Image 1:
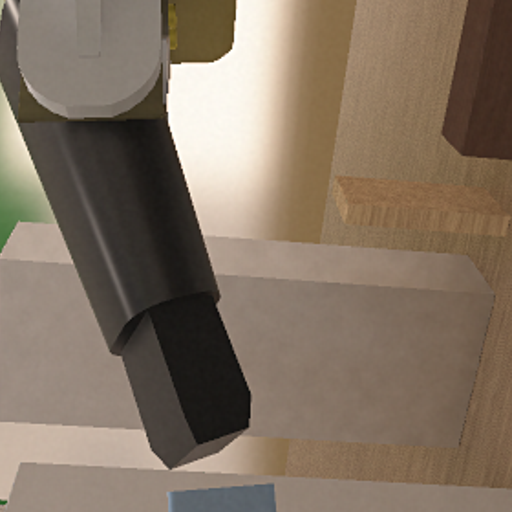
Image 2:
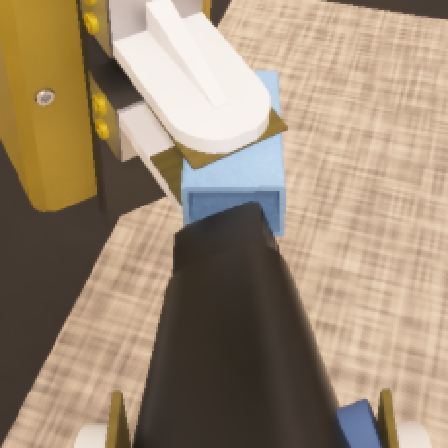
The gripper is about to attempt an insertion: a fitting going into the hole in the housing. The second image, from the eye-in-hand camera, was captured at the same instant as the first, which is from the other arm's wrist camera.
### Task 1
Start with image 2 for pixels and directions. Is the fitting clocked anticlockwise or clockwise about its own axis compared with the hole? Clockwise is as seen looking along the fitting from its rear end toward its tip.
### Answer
anticlockwise

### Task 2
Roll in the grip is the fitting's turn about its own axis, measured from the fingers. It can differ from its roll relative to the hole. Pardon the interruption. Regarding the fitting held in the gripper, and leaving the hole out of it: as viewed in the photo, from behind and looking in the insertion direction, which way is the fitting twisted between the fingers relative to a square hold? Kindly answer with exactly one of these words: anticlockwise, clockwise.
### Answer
anticlockwise

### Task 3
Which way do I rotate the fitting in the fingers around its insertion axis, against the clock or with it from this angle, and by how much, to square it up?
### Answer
With the clock, 20°

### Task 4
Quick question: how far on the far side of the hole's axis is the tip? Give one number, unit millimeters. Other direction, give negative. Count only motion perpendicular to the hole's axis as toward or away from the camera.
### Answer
-1

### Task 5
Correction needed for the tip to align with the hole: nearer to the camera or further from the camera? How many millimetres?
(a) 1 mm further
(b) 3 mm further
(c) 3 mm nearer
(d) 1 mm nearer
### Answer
a

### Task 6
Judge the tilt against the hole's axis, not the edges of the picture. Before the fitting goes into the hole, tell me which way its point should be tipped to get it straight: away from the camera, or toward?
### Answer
Toward

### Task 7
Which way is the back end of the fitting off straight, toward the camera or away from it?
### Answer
Toward the camera, by 17°.

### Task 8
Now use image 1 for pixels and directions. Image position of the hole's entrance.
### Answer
(218, 491)

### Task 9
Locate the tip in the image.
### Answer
(208, 449)

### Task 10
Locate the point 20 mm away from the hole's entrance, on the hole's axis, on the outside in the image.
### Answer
(209, 340)

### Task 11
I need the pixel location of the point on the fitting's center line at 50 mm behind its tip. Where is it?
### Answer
(102, 147)

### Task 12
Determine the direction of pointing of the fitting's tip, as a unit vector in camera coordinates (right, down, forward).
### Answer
[0.36, 0.82, -0.45]

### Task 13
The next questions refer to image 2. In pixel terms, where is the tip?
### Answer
(226, 230)

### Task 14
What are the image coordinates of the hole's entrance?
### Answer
(234, 212)

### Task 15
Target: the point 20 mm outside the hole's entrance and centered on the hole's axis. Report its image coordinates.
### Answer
(233, 306)

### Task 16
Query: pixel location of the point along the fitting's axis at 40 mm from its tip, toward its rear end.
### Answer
(238, 398)

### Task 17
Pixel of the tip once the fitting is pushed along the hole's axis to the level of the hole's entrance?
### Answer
(226, 208)

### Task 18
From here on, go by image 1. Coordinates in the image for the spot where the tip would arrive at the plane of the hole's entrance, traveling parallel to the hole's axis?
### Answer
(211, 491)
